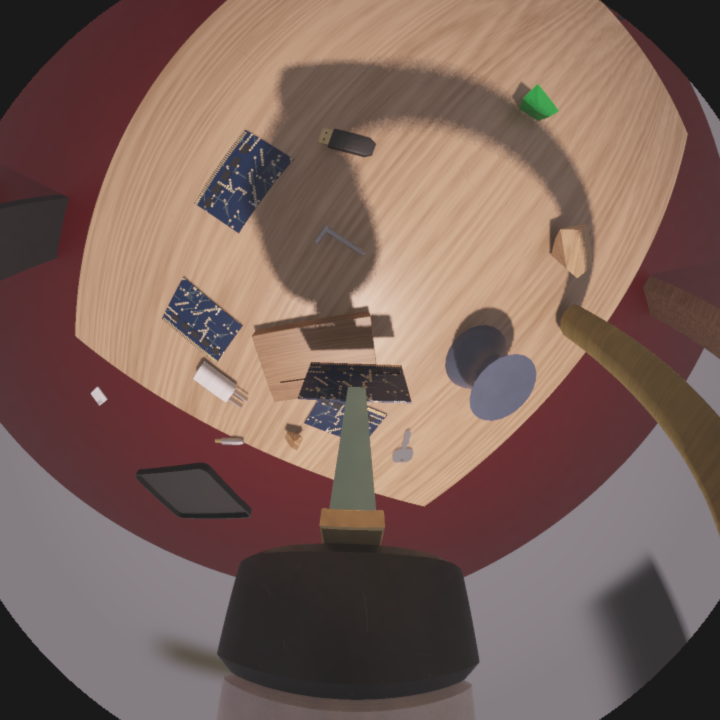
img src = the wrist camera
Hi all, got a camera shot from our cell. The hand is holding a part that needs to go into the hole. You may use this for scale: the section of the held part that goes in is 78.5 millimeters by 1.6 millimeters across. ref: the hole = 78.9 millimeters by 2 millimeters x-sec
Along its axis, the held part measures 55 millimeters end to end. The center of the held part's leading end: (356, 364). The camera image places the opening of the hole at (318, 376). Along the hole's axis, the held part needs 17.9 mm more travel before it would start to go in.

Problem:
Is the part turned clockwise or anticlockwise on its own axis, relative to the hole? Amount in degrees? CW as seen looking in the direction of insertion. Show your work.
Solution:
Across its leading end, its midline runs from (312, 362) to (399, 365)
Matched to the hole, that would run from (313, 369) to (399, 359)
So it's rolled about 10° clockwise
Answer: Clockwise, 10 deg
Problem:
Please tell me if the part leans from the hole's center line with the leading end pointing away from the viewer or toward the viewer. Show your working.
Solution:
If it were straight, the part would be seen about 30° from end-on
It's seen about 27° from end-on
Its tail end leans 30 - 27 = 3° toward the viewer, so its leading end points away from the viewer
Answer: Away
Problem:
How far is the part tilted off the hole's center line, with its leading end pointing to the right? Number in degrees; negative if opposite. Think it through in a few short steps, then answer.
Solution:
Leading end at (356, 364)
30 mm back along its center line: (355, 382)
If it were straight, that would be at (358, 383)
The difference has a component of 3.1 px to the left
At about 1.31 px/mm, that's 3.1 / 1.31 = 2.4 mm
Its tail end leans asin(2.4 / 30) = 5° that way, so its leading end points to the right
Answer: 5
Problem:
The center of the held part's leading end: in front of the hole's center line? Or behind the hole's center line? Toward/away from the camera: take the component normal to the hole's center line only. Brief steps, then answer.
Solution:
Leading end at (356, 364), hole at (318, 376)
Gap along the axis ≈ 17.9 mm
Pushed straight in, it lands at (355, 354)
Its miss has a component of 22.8 px toward the viewer
Scale that way ≈ 0.93 px/mm
Offset = 22.8 / 0.93 = 24.5 mm
Answer: In front
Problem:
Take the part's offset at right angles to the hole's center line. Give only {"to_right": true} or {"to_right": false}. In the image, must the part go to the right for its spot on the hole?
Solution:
{"to_right": false}
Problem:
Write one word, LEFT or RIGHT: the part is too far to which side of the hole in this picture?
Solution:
RIGHT
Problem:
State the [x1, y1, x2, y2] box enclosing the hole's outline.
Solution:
[281, 370, 358, 383]
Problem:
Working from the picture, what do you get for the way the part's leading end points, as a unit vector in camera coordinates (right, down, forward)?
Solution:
[0.01, -0.44, 0.90]
